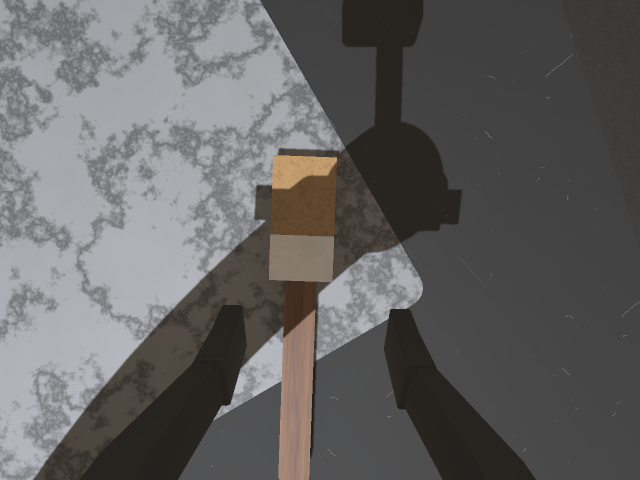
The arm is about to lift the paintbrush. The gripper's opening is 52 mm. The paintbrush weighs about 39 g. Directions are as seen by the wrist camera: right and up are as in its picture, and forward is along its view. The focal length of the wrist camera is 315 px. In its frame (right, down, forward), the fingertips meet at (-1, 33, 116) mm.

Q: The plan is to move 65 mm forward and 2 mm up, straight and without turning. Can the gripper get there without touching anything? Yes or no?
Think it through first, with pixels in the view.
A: Path of the gripper's tip: (315, 328) to (316, 293)
Height above the table: 77 mm to 12 mm
Nothing is in the way.
Answer: Yes
